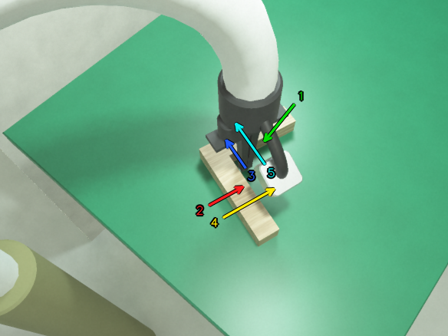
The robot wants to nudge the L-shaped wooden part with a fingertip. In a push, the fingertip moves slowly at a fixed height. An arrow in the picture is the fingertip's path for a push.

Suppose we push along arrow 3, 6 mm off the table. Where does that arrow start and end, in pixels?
From [245, 167] to [226, 140]

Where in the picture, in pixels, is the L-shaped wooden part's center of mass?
[245, 166]

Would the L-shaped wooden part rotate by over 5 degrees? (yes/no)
no
